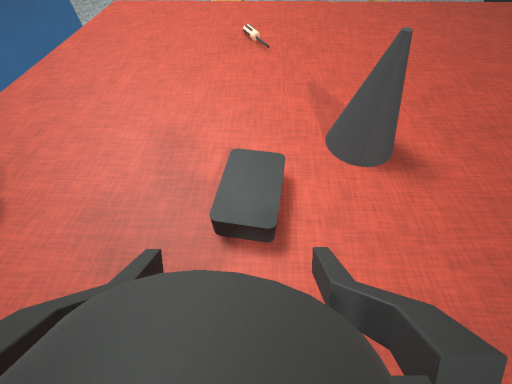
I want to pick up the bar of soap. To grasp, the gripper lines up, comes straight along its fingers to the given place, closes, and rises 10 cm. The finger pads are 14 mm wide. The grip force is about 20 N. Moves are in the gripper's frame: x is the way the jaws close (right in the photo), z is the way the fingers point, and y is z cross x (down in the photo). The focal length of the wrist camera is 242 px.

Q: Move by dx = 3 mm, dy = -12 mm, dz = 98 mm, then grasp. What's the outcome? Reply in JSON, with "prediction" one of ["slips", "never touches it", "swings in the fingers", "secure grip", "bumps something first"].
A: {"prediction": "secure grip"}
